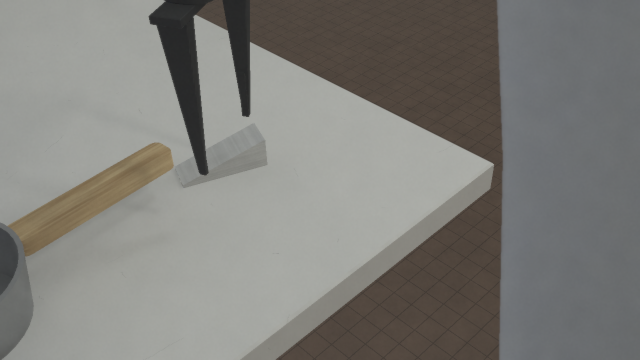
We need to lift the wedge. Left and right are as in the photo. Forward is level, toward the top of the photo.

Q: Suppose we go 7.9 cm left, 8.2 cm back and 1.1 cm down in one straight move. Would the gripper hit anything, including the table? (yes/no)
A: no
